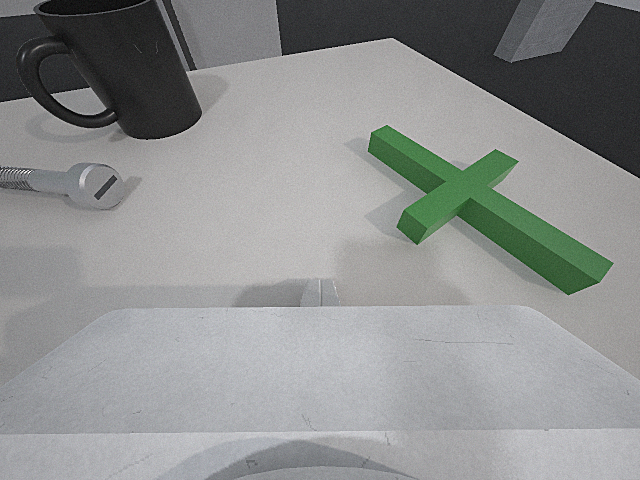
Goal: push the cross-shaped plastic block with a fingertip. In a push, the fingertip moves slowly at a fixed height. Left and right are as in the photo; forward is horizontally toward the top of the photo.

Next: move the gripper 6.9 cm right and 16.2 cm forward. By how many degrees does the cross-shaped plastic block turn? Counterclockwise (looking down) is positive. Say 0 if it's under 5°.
-23
